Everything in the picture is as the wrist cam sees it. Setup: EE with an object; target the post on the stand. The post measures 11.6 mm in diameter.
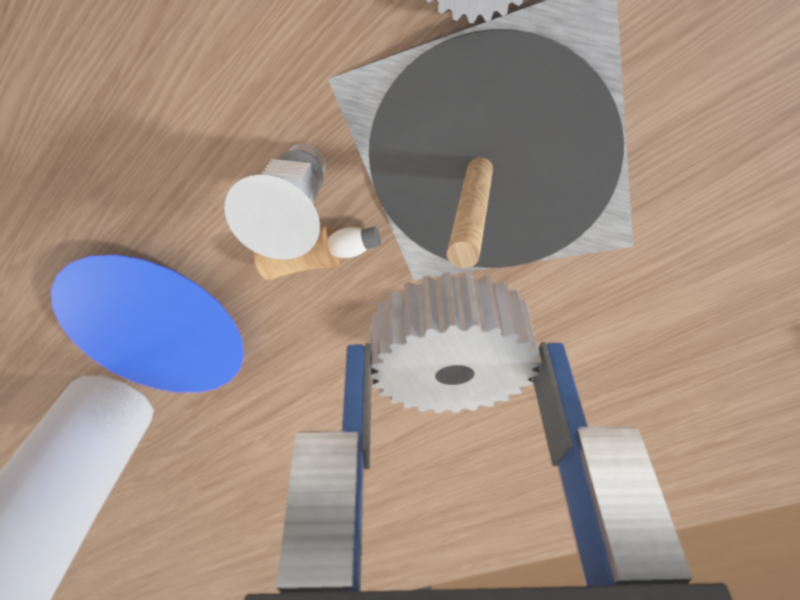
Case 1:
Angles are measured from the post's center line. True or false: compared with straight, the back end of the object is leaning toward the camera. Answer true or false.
false
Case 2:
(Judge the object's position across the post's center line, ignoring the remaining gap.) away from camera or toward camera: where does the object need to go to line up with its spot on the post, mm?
toward camera, 7 mm
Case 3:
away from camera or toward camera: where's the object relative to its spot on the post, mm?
away from camera, 7 mm
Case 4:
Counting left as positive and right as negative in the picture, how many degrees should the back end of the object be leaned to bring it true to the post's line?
14.0°
